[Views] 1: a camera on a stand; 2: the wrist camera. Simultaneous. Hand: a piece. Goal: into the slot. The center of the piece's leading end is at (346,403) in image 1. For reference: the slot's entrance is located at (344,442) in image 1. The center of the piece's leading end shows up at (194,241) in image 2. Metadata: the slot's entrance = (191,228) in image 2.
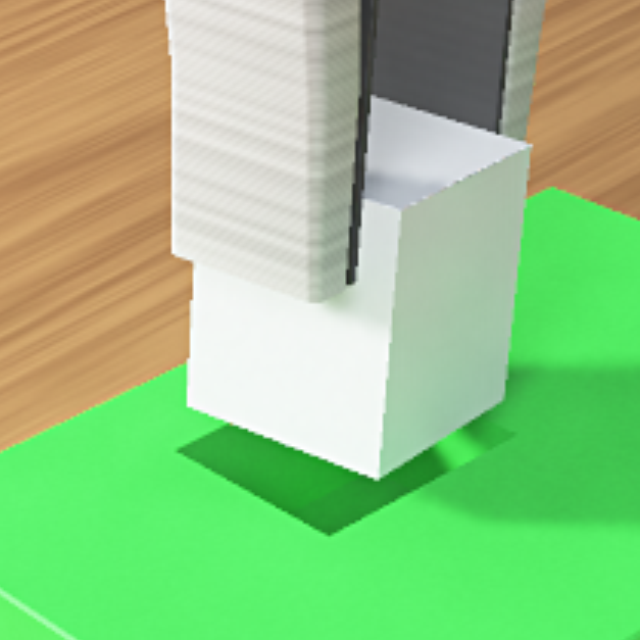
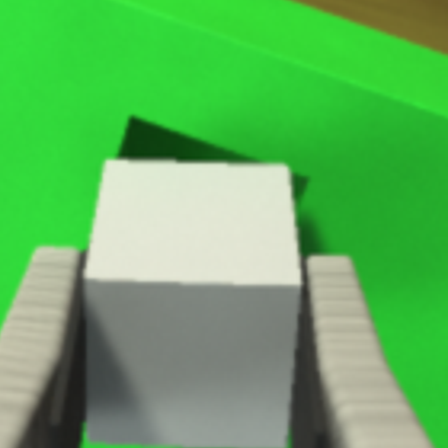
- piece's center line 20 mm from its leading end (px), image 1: (360,236)
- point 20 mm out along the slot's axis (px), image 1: (325,282)
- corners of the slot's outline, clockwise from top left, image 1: (174,450), (359,357), (518,434), (328,536)
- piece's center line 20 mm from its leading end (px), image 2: (191,320)
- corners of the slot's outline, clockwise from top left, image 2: (130,114), (309,178), (248,335), (79,274)
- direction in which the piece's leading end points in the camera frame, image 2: [0.04, -0.35, 0.93]
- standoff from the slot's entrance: 4.4 mm
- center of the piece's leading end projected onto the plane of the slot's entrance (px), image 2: (199,229)
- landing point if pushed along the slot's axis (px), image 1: (351,437)

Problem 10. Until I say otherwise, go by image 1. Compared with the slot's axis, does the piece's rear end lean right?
yes

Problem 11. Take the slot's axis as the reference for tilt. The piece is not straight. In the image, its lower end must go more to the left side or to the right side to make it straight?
right

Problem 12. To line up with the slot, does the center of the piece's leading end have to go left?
yes

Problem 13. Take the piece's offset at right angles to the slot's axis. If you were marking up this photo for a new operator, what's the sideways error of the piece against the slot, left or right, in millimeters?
Right, 0.7 mm

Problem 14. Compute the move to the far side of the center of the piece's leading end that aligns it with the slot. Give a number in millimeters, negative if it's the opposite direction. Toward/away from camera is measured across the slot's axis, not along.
-0.9

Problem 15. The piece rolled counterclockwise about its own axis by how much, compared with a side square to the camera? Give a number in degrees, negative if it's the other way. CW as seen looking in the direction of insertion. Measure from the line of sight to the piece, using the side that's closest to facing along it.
-32

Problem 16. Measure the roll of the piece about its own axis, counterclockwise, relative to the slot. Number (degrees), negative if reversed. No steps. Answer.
+16

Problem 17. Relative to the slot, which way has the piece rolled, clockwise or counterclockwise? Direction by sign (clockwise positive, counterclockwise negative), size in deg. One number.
-16

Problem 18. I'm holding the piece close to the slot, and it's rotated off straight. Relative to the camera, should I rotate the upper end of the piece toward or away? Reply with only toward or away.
toward

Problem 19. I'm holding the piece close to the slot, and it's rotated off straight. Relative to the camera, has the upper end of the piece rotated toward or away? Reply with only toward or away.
away
